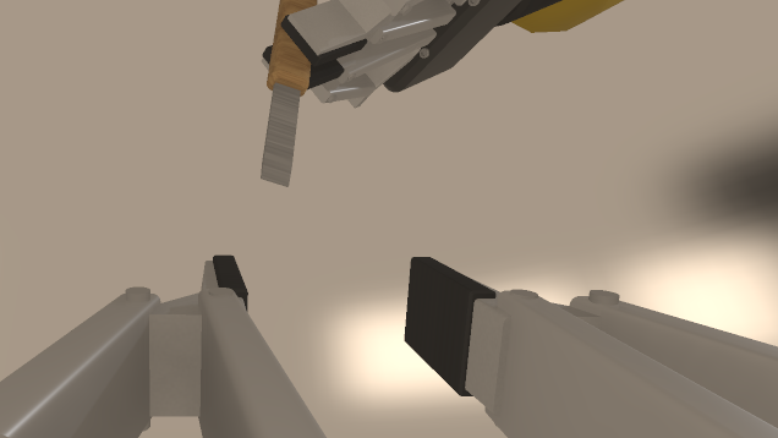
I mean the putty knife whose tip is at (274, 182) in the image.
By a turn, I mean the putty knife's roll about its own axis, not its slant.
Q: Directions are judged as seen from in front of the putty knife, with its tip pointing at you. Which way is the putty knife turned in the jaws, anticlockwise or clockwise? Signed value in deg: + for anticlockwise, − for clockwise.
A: 5
